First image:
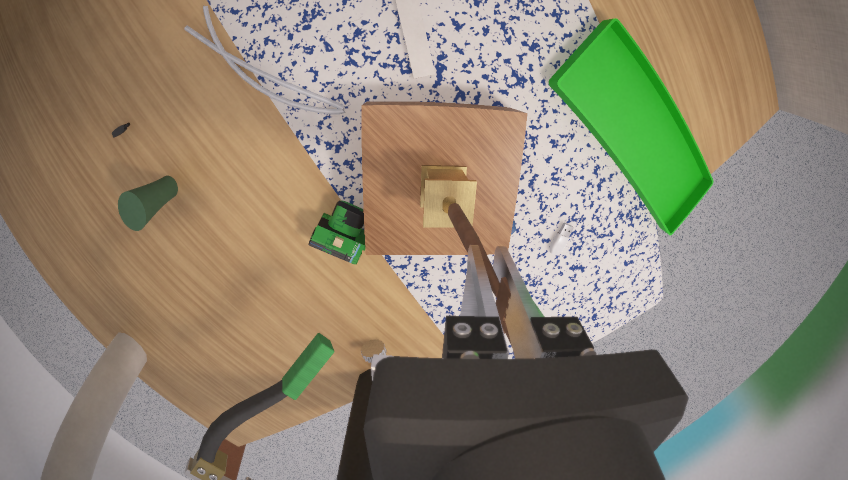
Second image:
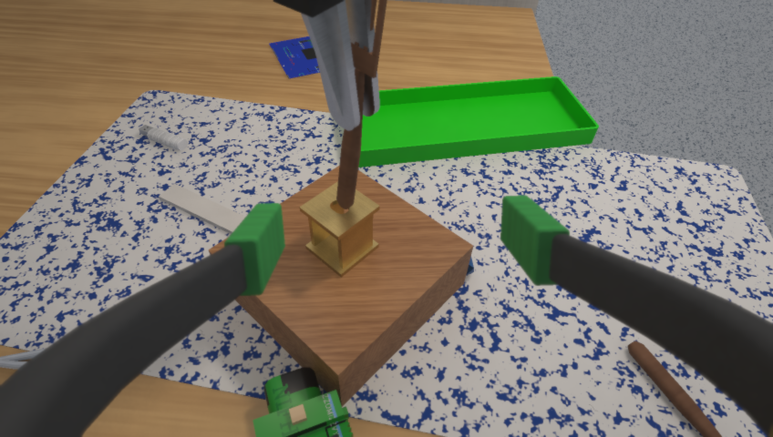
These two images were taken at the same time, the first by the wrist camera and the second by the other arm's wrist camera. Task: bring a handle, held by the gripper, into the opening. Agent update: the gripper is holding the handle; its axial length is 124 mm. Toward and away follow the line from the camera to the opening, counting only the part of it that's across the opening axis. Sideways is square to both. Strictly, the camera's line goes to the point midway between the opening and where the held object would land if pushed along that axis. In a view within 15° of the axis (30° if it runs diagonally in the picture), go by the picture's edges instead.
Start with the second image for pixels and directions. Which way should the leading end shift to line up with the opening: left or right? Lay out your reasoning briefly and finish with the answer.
Leading end at x=344, y=205, opening at x=339, y=206
Gap along the axis ≈ 0.8 mm
Pushed straight in, it lands at x=344, y=206
Its miss has a component of 5.0 px right
Scale that way ≈ 1.72 px/mm
Offset = 5.0 / 1.72 = 2.9 mm
=> Left
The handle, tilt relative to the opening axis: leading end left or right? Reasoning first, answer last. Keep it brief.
Leading end at x=344, y=205
50 mm back along its center line: x=352, y=135
If it were straight, that would be at x=340, y=136
The difference has a component of 12.0 px right
At about 1.98 px/mm, that's 12.0 / 1.98 = 6.1 mm
Its back end leans asin(6.1 / 50) = 7° that way, so its leading end points left
=> Left
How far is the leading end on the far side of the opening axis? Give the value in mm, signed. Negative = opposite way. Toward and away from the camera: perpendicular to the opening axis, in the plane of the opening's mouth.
0.0
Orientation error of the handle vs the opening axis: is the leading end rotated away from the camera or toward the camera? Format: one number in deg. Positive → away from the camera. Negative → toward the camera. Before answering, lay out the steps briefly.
If it were straight, the handle would be seen about 44° from end-on
It's seen about 46° from end-on
Its back end leans 46 - 44 = 2° away from the camera, so its leading end points toward the camera
=> -2
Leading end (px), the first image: x=452, y=208
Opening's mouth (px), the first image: x=449, y=205
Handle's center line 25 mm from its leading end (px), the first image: x=462, y=226
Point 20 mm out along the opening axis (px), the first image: x=453, y=217
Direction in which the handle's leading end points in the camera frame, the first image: [-0.17, -0.52, 0.84]
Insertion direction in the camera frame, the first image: [-0.07, -0.47, 0.88]
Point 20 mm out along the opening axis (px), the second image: x=337, y=181
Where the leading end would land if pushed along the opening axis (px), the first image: x=452, y=207
